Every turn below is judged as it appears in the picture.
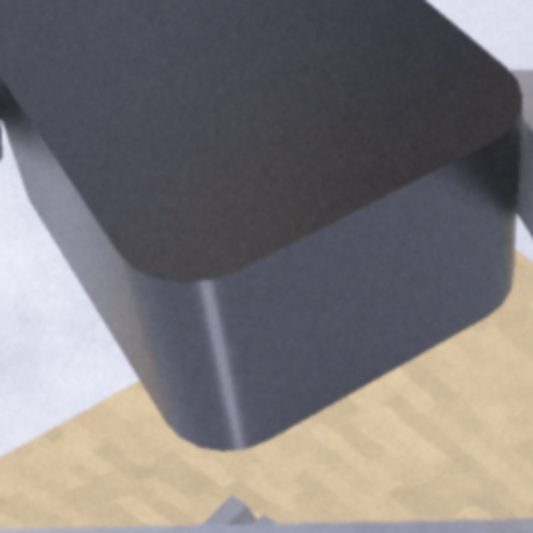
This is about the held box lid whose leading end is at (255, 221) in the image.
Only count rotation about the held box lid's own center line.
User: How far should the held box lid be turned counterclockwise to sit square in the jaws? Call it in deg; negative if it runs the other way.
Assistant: -28.8
